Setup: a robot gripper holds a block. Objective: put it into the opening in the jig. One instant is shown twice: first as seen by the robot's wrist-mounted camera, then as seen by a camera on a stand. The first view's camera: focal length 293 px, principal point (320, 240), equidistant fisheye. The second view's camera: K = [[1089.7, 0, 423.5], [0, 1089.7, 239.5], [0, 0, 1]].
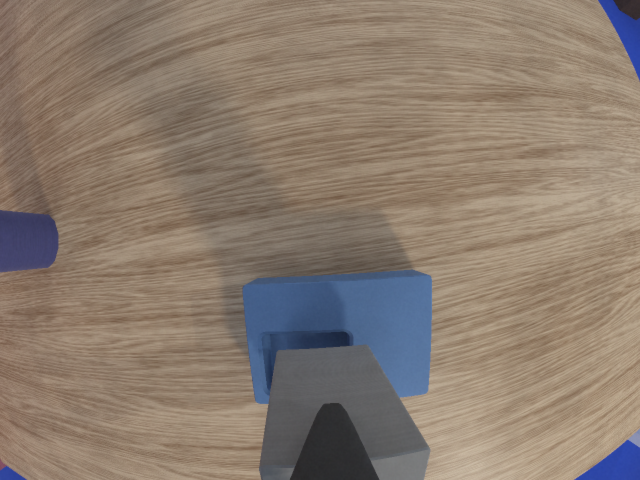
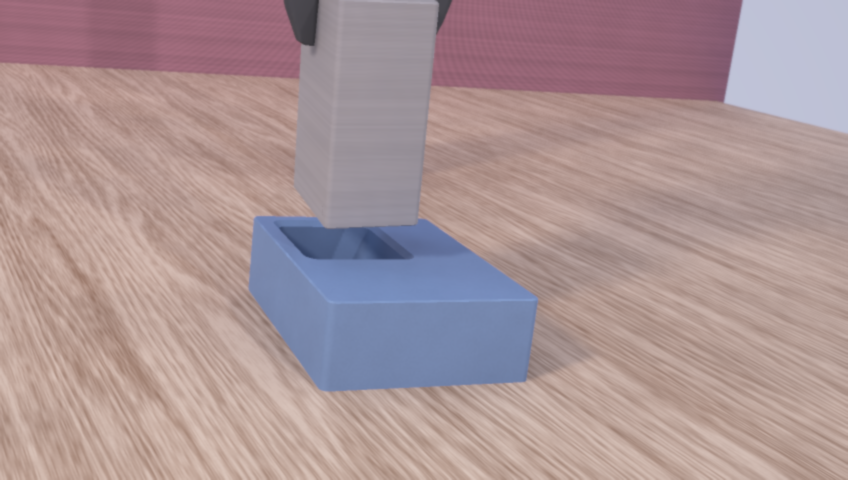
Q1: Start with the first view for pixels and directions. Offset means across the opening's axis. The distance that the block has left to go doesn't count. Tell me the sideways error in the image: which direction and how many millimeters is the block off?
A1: Right, 9.6 mm

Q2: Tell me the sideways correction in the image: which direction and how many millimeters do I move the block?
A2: Left, 9.6 mm

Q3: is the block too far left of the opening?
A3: no

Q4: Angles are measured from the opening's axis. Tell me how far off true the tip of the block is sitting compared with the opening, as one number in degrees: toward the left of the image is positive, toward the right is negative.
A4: 5.6°

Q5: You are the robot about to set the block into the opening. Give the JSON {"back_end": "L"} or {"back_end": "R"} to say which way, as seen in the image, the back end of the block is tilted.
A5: {"back_end": "R"}

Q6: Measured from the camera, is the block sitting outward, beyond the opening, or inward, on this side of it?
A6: Inward

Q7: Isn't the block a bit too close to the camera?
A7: Yes

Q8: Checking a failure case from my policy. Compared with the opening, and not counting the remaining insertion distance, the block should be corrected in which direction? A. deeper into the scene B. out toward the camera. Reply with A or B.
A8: A

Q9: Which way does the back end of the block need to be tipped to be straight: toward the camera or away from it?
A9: The back end needs to be tipped toward the camera.

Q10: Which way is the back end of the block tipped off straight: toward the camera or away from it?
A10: The back end is tipped away from the camera.

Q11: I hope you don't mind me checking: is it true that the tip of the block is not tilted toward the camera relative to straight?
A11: No
